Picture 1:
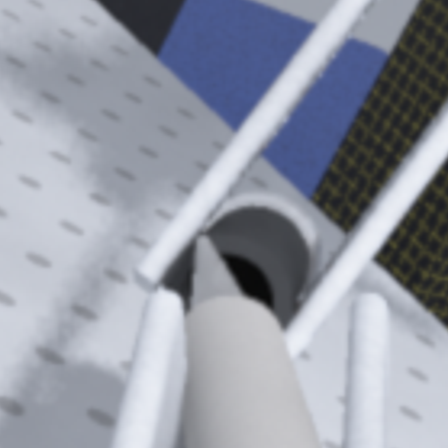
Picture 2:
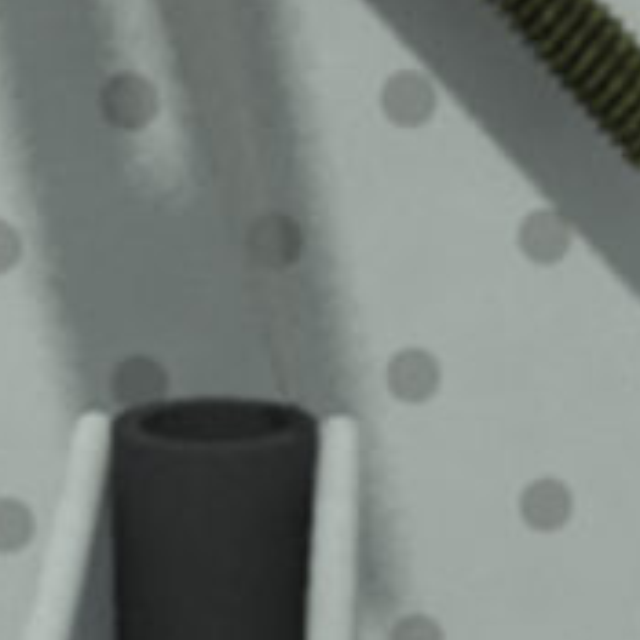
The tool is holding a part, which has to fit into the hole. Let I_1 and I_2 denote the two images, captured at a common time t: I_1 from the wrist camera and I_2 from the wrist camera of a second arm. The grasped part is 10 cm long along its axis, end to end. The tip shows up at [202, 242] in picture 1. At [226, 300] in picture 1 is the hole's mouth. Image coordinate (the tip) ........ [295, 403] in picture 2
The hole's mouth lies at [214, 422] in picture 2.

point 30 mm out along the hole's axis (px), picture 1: [200, 337]
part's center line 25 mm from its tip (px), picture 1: [217, 300]
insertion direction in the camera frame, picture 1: [-0.02, -0.20, 0.98]
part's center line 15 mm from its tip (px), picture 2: [250, 207]
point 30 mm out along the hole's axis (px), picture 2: [210, 24]
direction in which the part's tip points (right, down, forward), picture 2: [0.20, 0.94, 0.29]
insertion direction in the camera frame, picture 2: [-0.02, 0.95, 0.31]
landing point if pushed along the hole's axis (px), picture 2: [295, 439]
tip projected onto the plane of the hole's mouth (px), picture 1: [205, 239]
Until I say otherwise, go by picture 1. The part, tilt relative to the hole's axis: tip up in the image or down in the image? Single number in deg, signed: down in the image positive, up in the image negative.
-9
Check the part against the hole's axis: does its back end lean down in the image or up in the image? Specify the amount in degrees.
down, 9°
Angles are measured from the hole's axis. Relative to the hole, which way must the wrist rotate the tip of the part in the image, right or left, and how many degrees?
Right, 9 degrees
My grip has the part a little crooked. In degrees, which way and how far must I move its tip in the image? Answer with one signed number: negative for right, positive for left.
-9°
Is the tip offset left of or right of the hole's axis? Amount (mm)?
left, 2 mm
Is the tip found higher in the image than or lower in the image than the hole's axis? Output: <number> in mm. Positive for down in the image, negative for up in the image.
-7
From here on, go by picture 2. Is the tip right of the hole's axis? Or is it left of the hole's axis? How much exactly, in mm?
right, 6 mm
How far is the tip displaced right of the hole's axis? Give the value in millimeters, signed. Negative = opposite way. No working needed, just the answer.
6
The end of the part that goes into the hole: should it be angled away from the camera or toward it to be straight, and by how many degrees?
Away from the camera, 2°
